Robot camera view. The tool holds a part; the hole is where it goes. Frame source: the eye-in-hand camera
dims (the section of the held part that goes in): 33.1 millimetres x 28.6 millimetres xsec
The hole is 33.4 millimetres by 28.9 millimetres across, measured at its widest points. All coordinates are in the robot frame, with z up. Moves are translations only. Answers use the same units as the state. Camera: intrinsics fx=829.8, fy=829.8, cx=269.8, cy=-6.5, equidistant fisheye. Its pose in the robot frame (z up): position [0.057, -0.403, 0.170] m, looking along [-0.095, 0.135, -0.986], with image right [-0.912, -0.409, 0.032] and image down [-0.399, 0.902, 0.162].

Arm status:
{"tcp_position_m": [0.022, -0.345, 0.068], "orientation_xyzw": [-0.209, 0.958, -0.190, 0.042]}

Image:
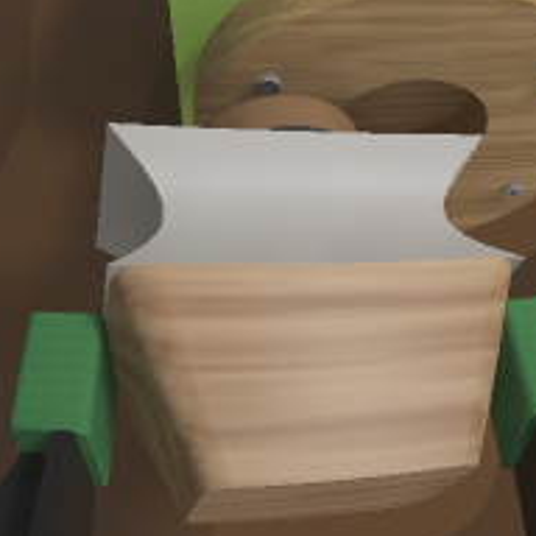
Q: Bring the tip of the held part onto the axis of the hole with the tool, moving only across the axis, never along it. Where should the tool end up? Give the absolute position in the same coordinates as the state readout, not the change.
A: [0.000, -0.354, 0.067]

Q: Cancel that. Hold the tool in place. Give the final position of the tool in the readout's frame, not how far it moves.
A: [0.022, -0.345, 0.068]
